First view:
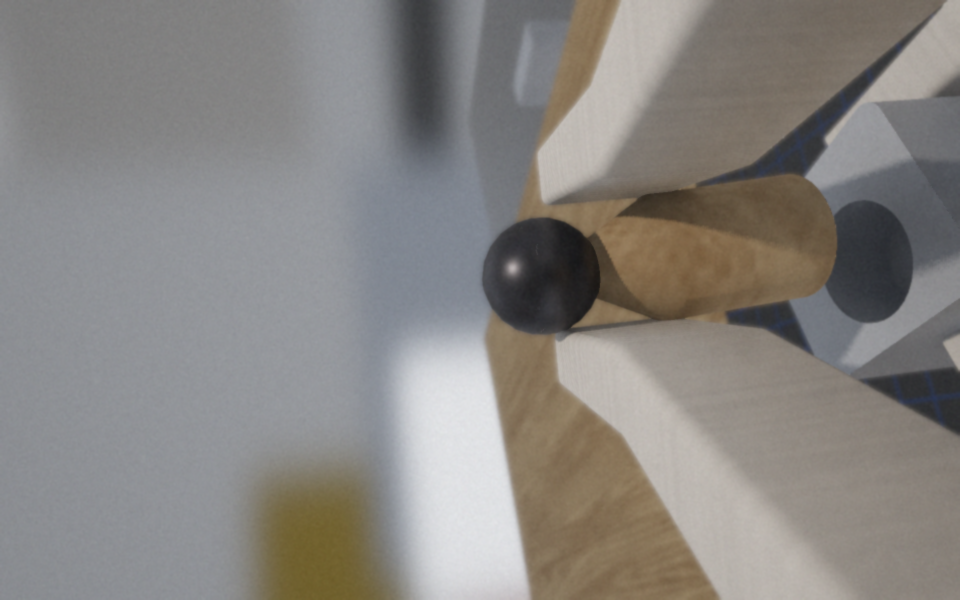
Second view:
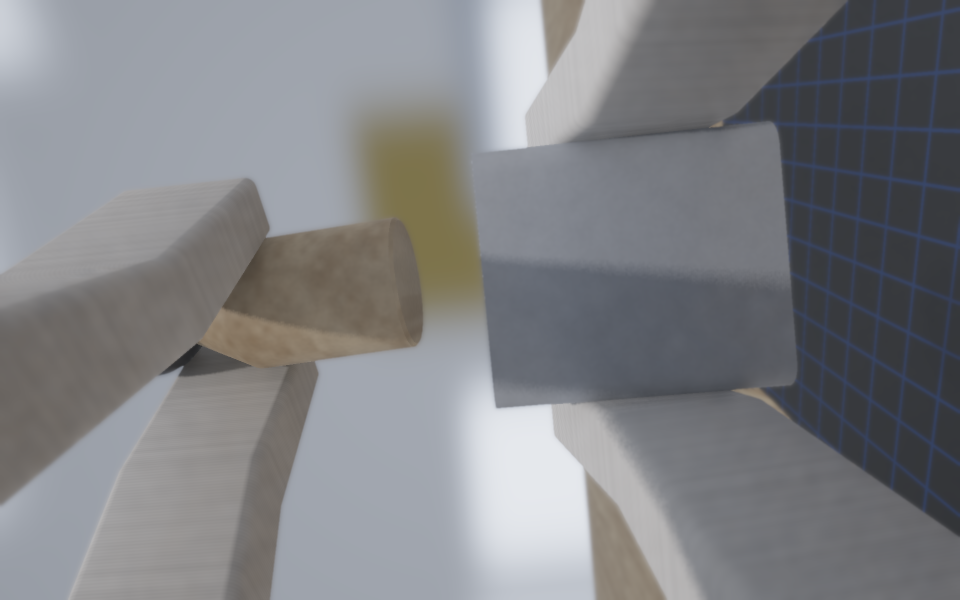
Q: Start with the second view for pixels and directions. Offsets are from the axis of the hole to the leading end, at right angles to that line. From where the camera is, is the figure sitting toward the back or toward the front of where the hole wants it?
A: front

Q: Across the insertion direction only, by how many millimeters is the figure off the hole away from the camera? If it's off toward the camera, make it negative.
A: -3 mm

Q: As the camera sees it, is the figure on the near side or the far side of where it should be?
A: the near side

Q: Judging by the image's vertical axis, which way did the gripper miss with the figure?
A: Up

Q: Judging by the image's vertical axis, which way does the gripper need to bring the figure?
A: Down

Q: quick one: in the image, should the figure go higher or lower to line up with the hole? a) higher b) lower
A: b

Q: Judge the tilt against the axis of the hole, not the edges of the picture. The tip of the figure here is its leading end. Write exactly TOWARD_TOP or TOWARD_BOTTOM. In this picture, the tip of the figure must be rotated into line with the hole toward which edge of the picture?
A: TOWARD_BOTTOM

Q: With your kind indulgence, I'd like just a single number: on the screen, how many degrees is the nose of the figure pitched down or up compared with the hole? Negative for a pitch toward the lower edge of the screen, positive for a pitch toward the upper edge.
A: +3°
